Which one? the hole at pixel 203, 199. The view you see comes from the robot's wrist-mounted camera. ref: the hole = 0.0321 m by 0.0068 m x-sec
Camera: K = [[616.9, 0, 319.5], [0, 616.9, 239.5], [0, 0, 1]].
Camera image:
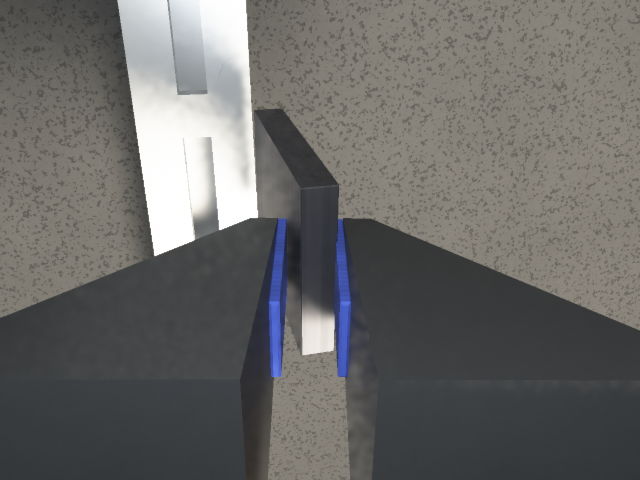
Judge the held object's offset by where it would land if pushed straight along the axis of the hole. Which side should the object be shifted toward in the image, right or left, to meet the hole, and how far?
Left, 15.5 mm
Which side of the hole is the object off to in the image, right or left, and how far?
Right, 15.5 mm
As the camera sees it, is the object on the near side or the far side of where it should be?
the near side
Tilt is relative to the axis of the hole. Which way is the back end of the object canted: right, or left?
It's canted right.
